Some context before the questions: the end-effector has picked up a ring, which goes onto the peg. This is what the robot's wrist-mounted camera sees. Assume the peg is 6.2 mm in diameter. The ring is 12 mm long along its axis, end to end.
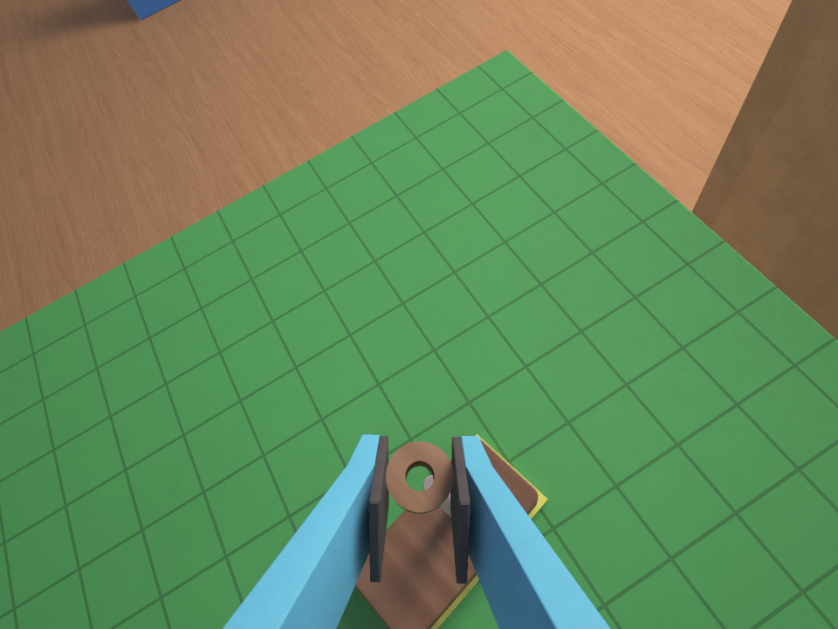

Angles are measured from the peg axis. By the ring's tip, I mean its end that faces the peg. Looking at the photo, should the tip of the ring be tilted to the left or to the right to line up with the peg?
To the right.

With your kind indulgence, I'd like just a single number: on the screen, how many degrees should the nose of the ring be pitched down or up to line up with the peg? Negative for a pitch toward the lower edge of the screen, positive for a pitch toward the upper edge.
-4°

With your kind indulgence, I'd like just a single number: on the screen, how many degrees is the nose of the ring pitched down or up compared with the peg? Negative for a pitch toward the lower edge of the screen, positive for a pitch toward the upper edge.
+4°

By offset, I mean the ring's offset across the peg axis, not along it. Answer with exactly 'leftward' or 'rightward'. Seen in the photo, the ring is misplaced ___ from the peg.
leftward

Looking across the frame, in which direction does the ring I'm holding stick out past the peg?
To the left.

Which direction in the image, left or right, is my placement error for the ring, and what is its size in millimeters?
Left, 2.2 mm
